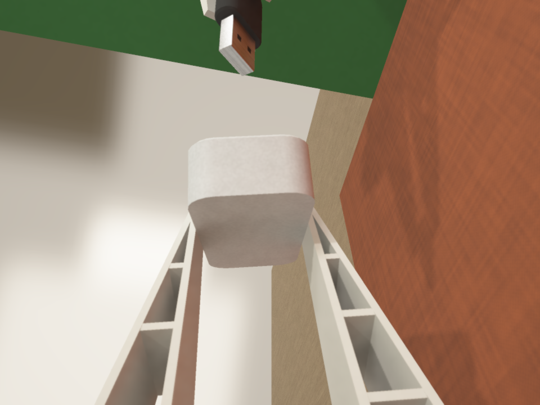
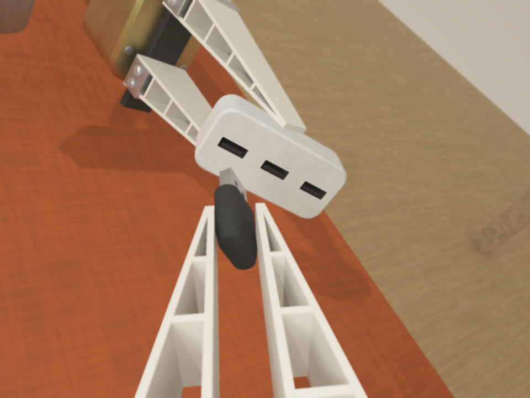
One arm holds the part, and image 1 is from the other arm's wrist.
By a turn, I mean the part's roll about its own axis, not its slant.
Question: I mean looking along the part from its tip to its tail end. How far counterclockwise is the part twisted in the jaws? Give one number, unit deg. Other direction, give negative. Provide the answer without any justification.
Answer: -25
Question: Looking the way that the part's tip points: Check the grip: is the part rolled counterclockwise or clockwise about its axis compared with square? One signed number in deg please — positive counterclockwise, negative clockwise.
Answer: 25
